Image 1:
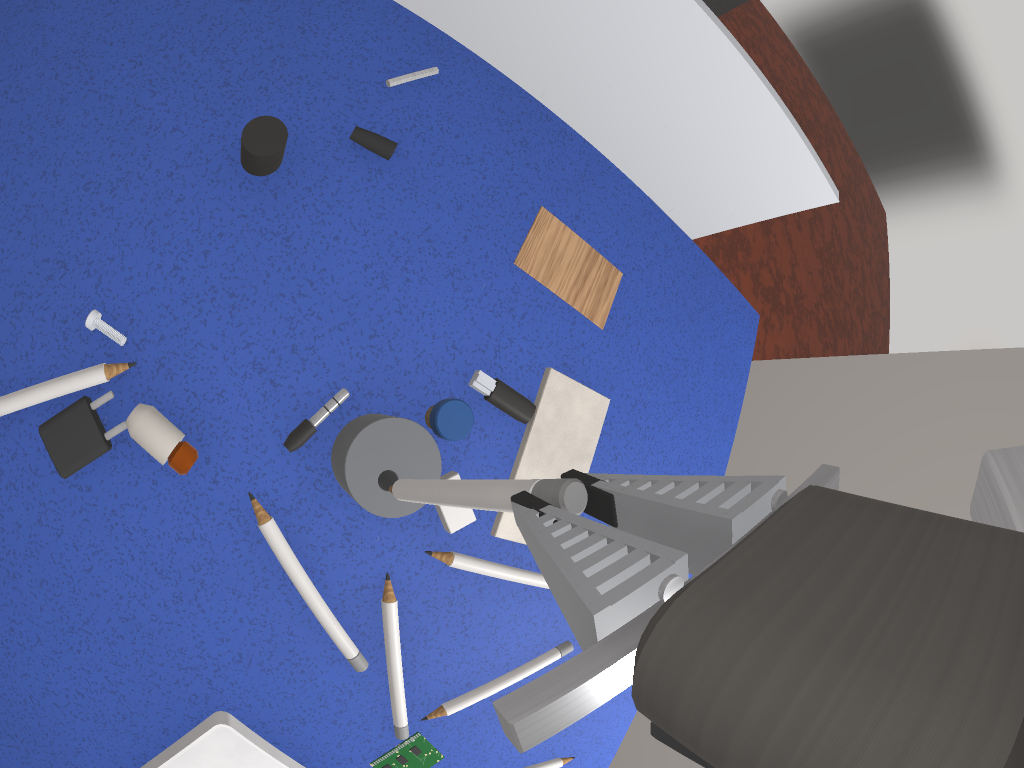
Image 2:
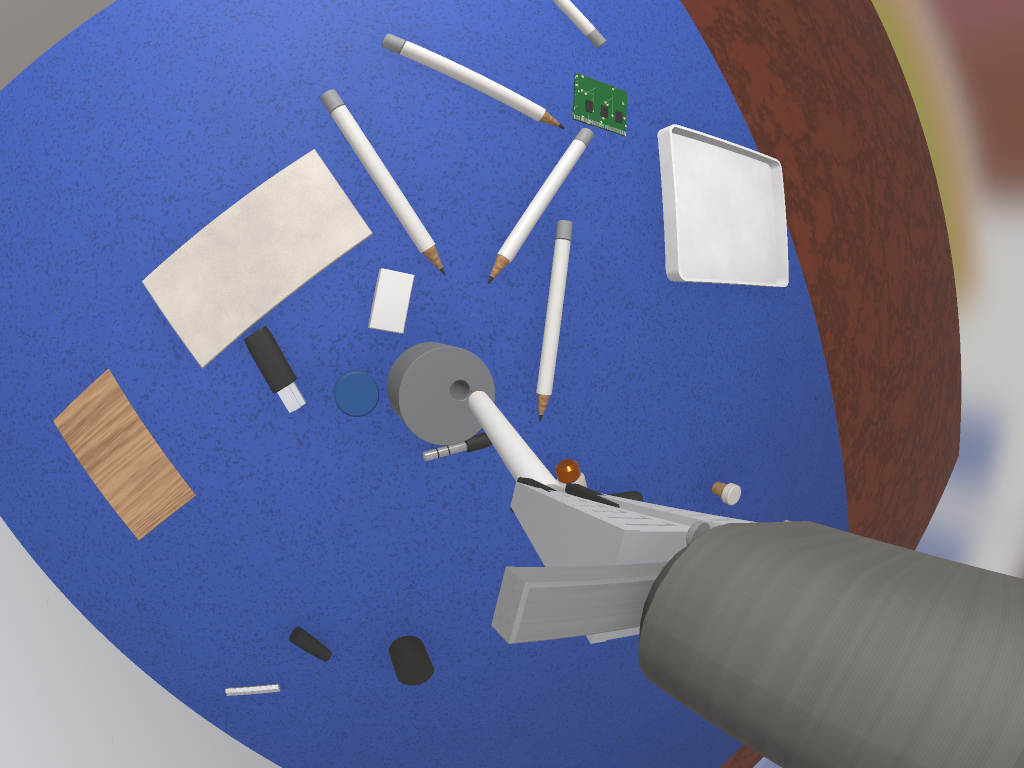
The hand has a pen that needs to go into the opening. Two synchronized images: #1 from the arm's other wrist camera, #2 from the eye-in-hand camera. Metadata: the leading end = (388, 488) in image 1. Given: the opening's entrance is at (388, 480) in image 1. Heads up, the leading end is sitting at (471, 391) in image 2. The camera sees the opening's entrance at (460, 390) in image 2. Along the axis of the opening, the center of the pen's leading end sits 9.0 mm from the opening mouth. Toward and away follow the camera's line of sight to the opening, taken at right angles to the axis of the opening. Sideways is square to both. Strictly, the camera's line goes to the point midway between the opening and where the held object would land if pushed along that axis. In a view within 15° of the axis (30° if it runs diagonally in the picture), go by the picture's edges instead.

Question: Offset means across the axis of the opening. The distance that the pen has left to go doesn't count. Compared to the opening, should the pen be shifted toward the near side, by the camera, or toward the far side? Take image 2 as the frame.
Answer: Toward the near side, 3.0 mm.

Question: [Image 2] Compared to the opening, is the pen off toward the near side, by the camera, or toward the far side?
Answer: Toward the far side, 3.0 mm.

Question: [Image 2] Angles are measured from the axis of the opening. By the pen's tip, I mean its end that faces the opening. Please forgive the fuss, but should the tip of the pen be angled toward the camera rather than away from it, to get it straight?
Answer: Yes

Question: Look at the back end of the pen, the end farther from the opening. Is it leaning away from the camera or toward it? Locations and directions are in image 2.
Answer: Toward it

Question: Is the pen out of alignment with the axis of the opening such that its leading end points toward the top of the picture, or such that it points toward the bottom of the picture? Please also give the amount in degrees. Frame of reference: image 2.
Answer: 9 degrees up

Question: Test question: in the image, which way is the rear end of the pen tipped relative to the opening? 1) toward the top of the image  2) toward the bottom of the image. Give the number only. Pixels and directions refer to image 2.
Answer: 2

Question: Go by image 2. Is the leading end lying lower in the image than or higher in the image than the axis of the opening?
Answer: Higher

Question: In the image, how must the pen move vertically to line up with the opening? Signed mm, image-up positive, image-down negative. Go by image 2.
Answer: -2.5 mm

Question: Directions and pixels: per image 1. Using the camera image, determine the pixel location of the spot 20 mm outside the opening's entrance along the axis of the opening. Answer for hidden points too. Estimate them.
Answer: (399, 487)

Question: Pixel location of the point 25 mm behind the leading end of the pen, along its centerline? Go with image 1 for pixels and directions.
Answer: (406, 490)

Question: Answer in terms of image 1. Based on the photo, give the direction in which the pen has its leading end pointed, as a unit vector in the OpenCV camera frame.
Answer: [-0.58, 0.17, 0.80]

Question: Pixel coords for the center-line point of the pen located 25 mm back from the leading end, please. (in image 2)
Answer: (480, 403)

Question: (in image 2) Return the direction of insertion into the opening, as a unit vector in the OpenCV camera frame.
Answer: [-0.40, -0.14, 0.91]

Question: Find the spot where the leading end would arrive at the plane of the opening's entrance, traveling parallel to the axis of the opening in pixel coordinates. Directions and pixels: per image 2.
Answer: (466, 388)

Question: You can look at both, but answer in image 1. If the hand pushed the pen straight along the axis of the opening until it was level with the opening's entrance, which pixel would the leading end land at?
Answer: (383, 485)
